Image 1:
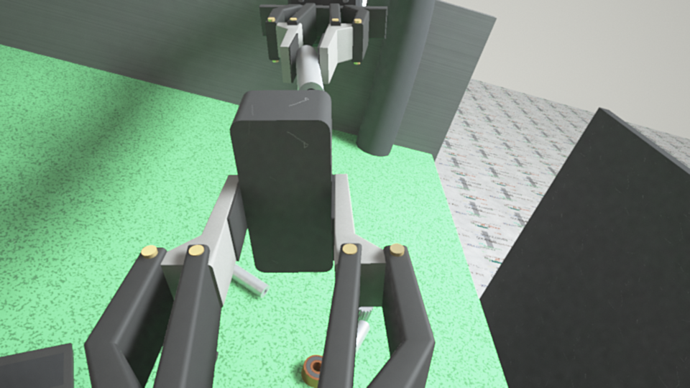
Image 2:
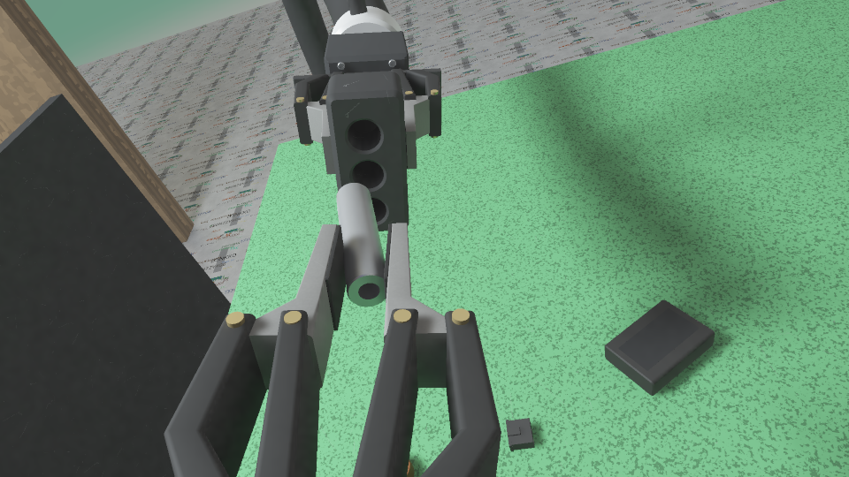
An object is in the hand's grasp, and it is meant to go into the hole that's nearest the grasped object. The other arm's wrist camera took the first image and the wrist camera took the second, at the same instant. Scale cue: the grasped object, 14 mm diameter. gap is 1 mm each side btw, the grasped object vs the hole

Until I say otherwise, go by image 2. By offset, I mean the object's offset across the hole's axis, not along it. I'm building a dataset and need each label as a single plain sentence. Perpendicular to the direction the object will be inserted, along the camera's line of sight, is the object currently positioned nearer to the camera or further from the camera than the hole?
It is positioned further from the camera.

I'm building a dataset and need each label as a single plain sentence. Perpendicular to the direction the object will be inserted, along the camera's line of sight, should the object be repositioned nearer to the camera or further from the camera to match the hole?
It should be repositioned nearer to the camera.

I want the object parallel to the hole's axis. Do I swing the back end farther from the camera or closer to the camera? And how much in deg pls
Farther, 1°

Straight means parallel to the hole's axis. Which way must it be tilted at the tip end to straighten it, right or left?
right

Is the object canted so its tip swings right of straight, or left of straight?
Left
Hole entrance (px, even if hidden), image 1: (294, 134)
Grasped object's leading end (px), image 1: (311, 94)
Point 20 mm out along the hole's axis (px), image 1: (297, 113)
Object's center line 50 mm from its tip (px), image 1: (307, 60)
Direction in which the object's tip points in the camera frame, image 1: [0.11, 0.61, -0.78]
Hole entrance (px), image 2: (364, 136)
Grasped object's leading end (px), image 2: (353, 197)
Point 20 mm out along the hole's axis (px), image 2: (364, 155)
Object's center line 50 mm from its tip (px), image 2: (366, 274)
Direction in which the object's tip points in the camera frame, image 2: [-0.18, -0.58, 0.80]
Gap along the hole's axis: 49 mm
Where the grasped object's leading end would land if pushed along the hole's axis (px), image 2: (355, 144)
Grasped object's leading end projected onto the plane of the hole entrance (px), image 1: (305, 141)
